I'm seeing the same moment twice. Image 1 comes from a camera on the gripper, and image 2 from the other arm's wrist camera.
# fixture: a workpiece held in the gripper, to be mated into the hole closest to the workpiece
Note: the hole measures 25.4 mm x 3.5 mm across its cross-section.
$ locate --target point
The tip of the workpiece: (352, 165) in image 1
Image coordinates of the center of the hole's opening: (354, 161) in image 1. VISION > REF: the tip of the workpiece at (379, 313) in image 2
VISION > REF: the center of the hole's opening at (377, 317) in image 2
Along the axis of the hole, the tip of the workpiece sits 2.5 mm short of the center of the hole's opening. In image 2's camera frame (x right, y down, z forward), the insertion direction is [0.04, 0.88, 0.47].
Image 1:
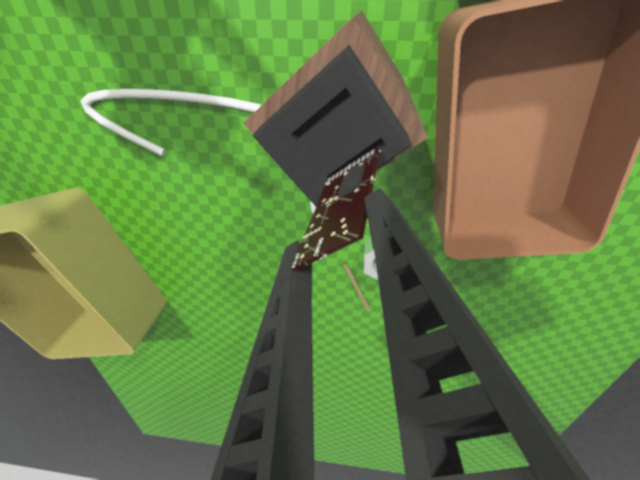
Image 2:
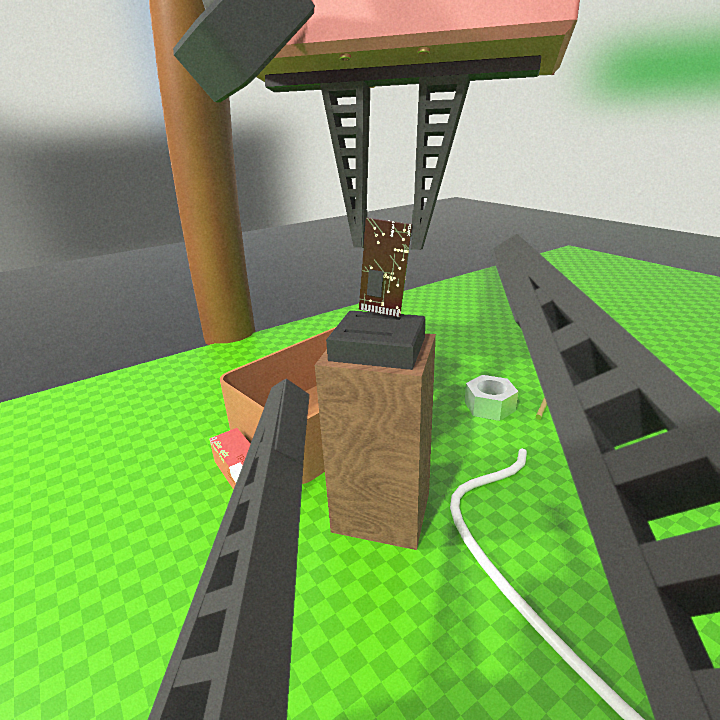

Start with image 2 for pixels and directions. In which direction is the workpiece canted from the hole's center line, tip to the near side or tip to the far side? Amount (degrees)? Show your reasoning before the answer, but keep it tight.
If it were straight, the workpiece would be seen about 68° from end-on
It's seen about 66° from end-on
Its tail end leans 68 - 66 = 2° to the near side, so its tip points to the far side
So: Far side, 2°
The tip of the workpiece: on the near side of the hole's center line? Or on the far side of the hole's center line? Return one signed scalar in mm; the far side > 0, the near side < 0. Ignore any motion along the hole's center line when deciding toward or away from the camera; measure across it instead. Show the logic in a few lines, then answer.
Image 2: tip at (379, 313), hole at (377, 317)
Image 1: tip at (352, 165), hole at (354, 161)
Let g be the gap along the axis, d the offset away from image 2's camera, and s the offset to the right in image 2
s ≈ 0.9 mm
In image 2 it looks 2.2 mm out along the axis: 0.92 g + 0.39 d = 2.2
In image 1 it looks -0.7 mm across the axis (right is positive): 0.83 d - 0.55 s = -0.7
Solving: g = 2.5 mm, d = -0.2 mm
So: -0.2
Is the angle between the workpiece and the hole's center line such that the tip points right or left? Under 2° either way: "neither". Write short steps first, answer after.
Tip at (379, 313)
30 mm back along its center line: (384, 260)
If it were straight, that would be at (378, 259)
The difference has a component of 6.5 px right
At about 1.93 px/mm, that's 6.5 / 1.93 = 3.4 mm
Its tail end leans asin(3.4 / 30) = 7° that way, so its tip points left
So: Left
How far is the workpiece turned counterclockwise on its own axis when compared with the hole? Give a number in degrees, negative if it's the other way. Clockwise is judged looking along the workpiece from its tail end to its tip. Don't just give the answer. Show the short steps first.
Across its tip, its midline runs from (359, 309) to (400, 316)
Matched to the hole, that would run from (359, 309) to (400, 316)
So it's rolled about 0°
So: 0
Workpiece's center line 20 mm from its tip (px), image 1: (343, 193)
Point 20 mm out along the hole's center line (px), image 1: (352, 185)
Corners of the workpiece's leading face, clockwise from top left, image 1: (327, 179), (378, 146), (380, 150), (329, 182)
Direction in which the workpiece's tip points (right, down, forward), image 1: [0.22, -0.64, 0.73]
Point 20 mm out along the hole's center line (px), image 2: (377, 282)
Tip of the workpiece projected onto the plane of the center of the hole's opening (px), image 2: (379, 317)
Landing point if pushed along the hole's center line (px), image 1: (352, 162)
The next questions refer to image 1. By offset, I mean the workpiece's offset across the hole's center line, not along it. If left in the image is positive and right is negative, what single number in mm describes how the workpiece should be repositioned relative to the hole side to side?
-0.7 mm
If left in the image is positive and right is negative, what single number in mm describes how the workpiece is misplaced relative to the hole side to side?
+0.7 mm
